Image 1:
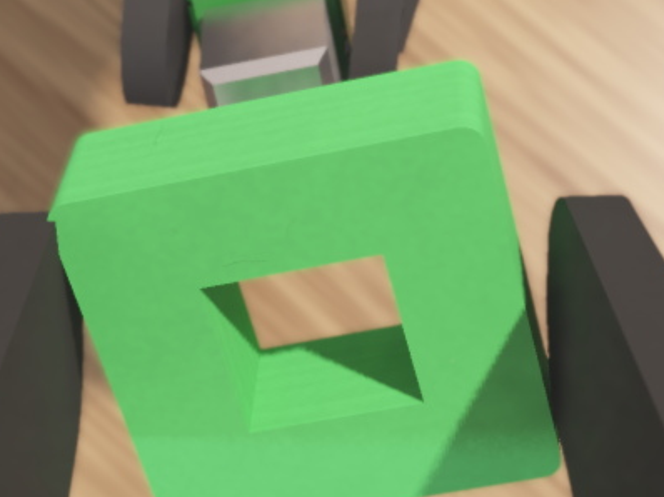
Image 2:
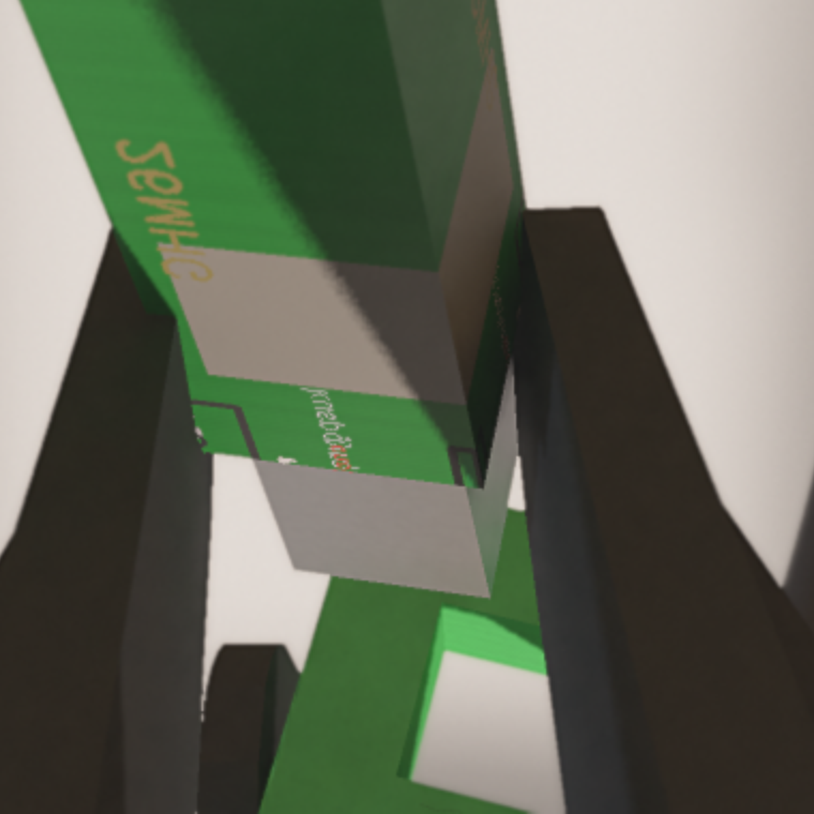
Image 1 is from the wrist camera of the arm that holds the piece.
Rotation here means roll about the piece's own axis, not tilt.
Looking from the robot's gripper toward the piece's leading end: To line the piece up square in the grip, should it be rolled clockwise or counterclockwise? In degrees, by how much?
clockwise, 13.2 degrees

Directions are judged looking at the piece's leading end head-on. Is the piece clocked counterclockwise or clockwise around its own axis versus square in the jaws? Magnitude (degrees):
clockwise, 13.2 degrees

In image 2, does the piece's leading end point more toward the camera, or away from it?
toward
